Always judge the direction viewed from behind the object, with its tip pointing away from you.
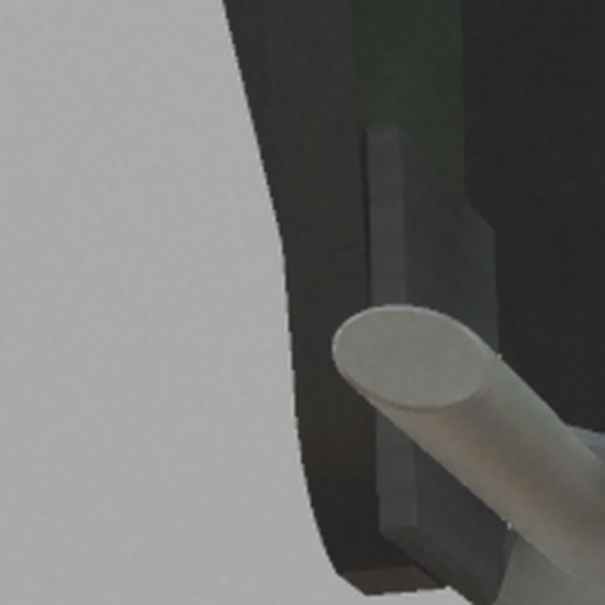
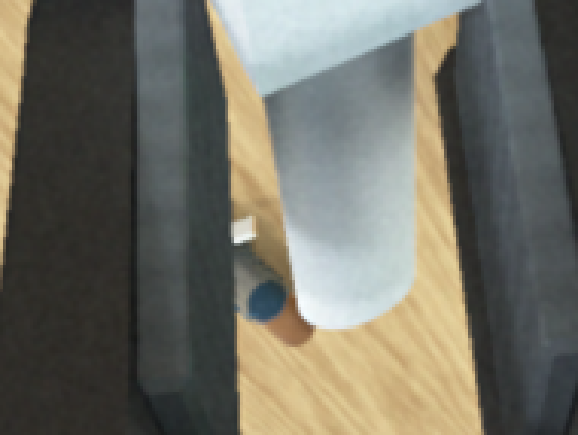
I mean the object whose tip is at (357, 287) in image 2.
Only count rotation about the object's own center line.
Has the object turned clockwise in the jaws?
no
